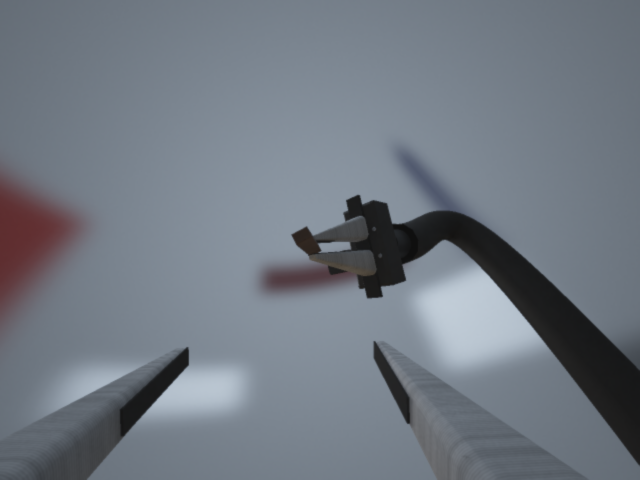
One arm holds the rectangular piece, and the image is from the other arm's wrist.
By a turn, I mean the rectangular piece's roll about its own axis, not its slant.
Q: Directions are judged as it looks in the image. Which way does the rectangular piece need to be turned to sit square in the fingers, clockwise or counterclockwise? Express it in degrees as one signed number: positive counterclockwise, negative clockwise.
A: -17

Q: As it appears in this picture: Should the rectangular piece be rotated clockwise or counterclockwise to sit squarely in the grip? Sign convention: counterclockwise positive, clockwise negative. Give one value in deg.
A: -17

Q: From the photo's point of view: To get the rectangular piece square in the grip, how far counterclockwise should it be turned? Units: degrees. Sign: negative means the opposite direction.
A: -17

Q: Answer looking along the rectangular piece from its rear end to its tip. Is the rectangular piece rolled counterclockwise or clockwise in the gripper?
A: clockwise

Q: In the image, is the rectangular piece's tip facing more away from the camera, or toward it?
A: toward
